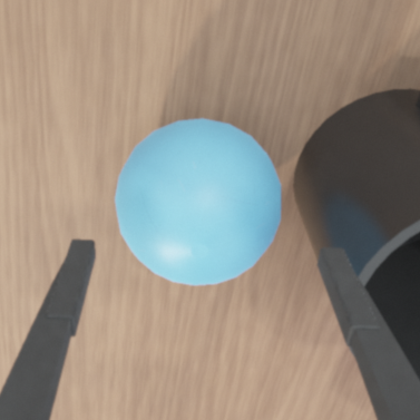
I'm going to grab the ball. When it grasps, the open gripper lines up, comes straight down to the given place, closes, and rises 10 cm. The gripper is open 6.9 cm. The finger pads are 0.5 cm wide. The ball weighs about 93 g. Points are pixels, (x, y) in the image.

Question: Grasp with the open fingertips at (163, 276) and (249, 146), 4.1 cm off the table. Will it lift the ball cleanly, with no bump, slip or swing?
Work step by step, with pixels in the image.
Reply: Way in: clear.
The fingers overlap it by 2.5 cm from their tips.
Width at the pads: 6.3 cm
Once gripped, the pads press on it about 10° from head-on.
Weight: about 93 g
Center of mass: (198, 201), 0.3 cm horizontally from the middle of where it's gripped
The pads can hold that.
Answer: Yes.
